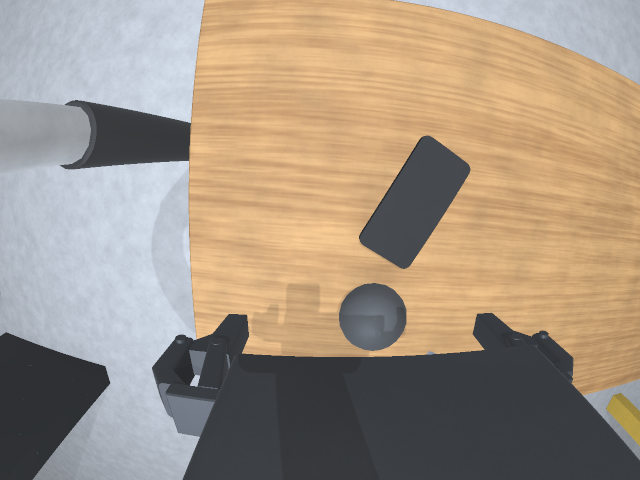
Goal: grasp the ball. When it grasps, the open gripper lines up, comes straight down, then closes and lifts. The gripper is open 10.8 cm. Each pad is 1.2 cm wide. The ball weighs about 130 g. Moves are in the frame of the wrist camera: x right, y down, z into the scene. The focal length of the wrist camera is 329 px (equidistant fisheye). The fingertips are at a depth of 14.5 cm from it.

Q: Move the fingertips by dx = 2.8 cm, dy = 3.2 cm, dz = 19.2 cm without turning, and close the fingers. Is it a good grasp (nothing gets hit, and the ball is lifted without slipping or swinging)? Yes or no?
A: Yes

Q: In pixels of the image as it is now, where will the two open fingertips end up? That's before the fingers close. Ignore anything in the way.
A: [314, 309] and [416, 308]

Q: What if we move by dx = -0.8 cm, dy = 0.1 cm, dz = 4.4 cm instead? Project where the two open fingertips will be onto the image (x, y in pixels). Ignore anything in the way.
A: [251, 308] and [431, 309]

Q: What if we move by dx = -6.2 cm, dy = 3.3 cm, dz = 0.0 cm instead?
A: [139, 377] and [346, 396]

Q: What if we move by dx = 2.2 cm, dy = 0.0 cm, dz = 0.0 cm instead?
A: [296, 327] and [511, 320]

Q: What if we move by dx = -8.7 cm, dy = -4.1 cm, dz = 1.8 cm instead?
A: [111, 237] and [295, 240]
